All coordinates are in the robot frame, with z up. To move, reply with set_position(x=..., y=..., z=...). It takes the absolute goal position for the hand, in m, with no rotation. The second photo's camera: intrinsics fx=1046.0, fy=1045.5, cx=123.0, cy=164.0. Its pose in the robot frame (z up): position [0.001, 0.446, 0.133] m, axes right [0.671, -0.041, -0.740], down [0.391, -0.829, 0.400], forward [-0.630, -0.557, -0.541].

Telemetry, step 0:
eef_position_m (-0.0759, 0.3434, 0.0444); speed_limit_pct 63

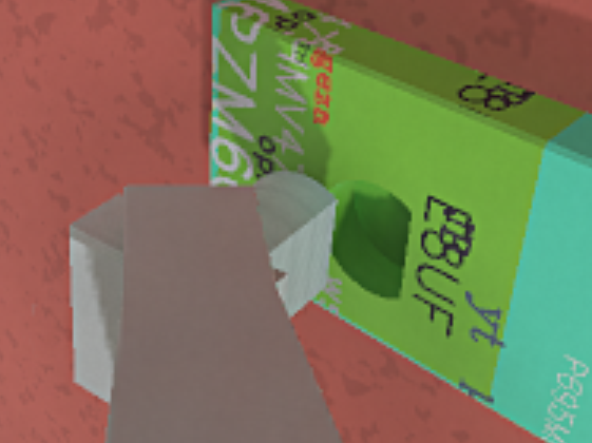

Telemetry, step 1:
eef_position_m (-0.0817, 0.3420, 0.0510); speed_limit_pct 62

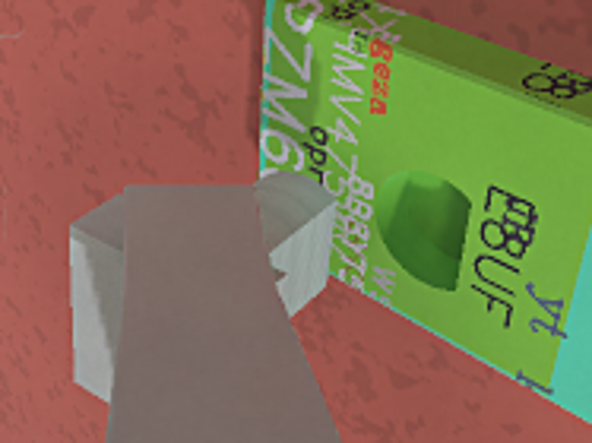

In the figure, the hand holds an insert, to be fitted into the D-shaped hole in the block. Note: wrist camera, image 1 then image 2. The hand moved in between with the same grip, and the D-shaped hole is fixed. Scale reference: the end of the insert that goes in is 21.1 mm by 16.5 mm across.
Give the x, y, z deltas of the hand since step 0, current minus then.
(-0.0058, -0.0014, 0.0066)
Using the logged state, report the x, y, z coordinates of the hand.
(-0.0817, 0.3420, 0.0510)
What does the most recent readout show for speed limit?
62%
